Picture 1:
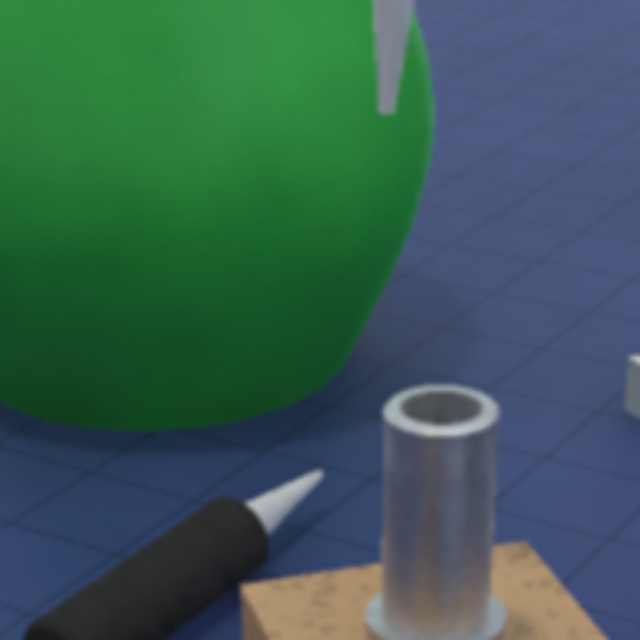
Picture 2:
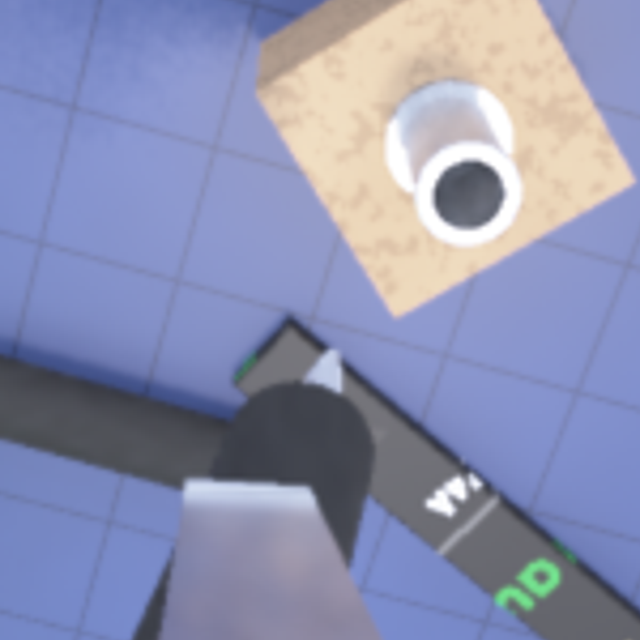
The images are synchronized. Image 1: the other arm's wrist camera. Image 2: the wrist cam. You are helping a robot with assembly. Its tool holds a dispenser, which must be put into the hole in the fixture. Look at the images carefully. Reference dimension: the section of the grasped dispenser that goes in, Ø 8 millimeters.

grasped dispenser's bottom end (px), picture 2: (332, 356)
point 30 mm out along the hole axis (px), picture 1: (448, 139)
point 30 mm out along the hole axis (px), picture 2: (497, 270)
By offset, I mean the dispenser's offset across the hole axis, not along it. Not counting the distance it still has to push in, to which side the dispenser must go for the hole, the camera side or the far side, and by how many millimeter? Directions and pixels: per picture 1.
To the camera side, 19 mm.
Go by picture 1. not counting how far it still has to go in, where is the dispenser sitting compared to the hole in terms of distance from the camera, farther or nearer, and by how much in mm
farther, 19 mm
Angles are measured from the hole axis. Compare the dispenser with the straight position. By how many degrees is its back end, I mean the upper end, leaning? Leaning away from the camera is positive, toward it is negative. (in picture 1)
+7°
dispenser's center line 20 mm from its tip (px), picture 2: (309, 423)
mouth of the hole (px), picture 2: (468, 195)
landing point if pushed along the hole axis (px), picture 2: (327, 278)
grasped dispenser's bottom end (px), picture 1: (386, 112)
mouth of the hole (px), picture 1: (441, 407)
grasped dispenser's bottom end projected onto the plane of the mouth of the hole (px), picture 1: (384, 342)
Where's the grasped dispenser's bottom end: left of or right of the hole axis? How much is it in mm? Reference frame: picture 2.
19 mm left
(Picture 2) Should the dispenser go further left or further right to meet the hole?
right
